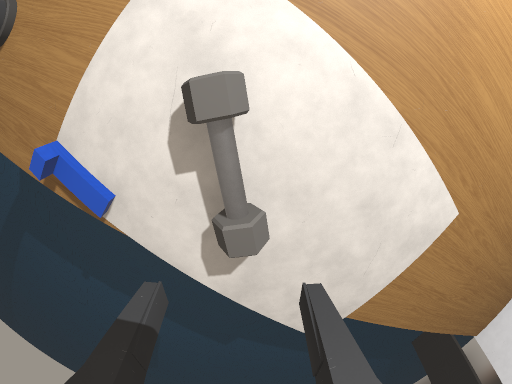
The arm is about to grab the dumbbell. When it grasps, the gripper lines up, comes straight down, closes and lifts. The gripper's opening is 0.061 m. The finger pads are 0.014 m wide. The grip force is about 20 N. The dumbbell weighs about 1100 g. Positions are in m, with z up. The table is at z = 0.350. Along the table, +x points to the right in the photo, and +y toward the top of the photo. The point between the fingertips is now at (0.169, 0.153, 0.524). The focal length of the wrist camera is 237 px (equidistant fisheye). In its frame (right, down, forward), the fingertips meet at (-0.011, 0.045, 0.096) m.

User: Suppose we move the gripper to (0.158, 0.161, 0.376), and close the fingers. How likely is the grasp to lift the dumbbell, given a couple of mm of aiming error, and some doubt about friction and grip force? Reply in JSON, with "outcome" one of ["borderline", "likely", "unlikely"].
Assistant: {"outcome": "borderline"}

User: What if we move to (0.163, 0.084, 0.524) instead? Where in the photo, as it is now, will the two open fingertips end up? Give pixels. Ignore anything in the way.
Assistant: (183, 359) and (277, 361)

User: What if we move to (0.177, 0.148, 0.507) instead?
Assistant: (191, 276) and (309, 275)

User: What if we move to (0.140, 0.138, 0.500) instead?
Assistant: (137, 276) and (238, 281)

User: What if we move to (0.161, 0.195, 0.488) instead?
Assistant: (157, 177) and (279, 175)
